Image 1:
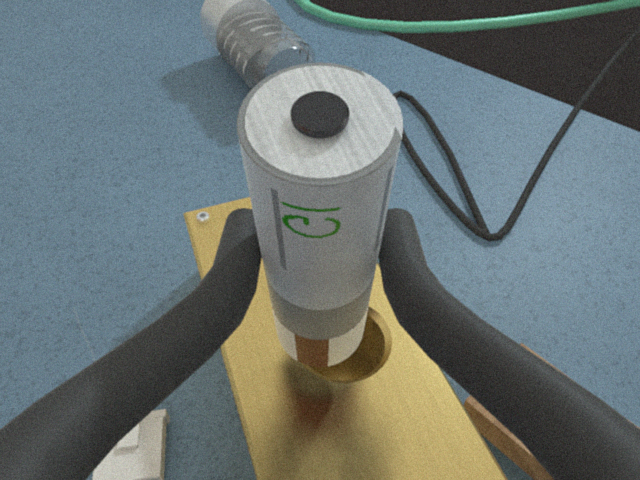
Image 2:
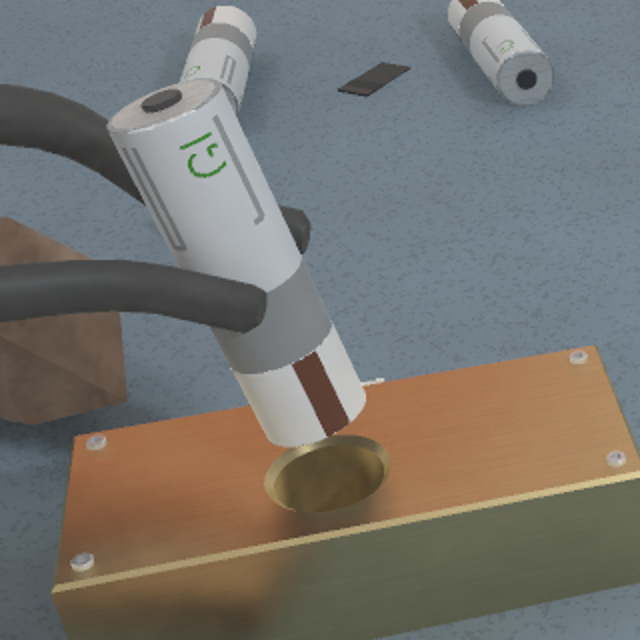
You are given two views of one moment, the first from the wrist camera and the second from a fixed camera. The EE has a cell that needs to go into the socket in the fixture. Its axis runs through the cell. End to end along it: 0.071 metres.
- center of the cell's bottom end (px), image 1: (320, 324)
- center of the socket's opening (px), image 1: (342, 338)
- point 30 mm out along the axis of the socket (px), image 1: (346, 260)
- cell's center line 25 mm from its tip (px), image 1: (320, 277)
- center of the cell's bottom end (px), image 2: (317, 415)
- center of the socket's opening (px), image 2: (328, 472)
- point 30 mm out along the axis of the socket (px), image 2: (302, 348)
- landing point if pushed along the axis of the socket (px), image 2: (325, 454)
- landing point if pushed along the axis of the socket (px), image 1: (320, 346)
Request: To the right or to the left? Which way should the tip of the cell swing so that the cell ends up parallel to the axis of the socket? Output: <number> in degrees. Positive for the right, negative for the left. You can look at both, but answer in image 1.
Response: 1
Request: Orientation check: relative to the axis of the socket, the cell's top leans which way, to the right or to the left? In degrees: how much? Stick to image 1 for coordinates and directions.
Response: 1° right
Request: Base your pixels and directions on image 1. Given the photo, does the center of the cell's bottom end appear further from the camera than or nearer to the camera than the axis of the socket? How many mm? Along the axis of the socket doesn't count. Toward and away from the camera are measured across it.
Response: 2.6 mm nearer
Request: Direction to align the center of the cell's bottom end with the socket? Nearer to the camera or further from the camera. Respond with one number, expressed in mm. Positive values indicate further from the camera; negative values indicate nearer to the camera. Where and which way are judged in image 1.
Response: 2.6
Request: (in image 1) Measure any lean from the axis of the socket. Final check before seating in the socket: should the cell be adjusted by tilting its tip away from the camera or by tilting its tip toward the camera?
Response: It should be adjusted by tilting its tip 13° toward the camera.
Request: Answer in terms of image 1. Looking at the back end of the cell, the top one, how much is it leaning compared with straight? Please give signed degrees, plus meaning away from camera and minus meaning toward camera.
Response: -13°
